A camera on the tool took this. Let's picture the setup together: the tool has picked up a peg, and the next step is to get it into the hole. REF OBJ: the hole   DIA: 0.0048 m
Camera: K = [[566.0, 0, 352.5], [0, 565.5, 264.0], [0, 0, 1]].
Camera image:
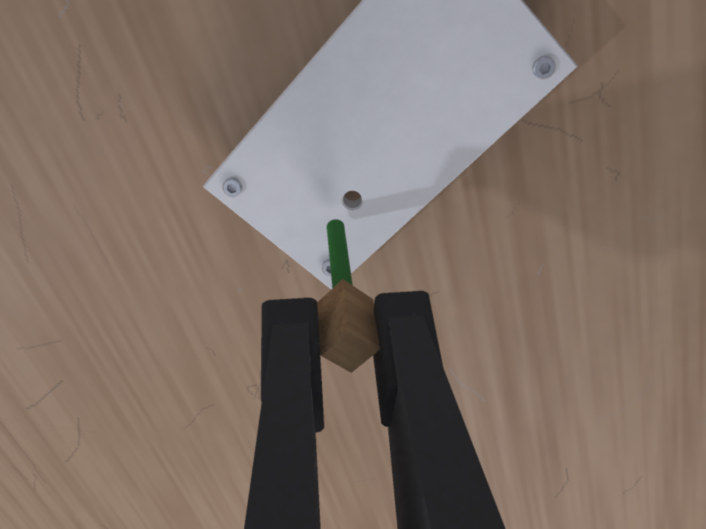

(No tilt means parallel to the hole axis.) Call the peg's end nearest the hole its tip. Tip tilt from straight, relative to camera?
8° toward the camera.
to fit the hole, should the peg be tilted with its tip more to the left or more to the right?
right
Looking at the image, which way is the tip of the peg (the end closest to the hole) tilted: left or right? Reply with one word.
left
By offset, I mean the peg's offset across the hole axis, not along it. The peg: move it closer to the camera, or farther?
Closer
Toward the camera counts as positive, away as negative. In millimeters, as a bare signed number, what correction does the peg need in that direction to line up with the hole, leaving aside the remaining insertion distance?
5.4
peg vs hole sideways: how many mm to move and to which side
3.6 mm, right
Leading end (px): (335, 226)
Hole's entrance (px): (352, 200)
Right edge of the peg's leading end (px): (344, 227)
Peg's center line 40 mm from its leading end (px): (348, 341)
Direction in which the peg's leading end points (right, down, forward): [-0.09, -0.60, 0.80]
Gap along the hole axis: 5.3 mm
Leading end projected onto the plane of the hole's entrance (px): (336, 218)
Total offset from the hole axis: 6.4 mm
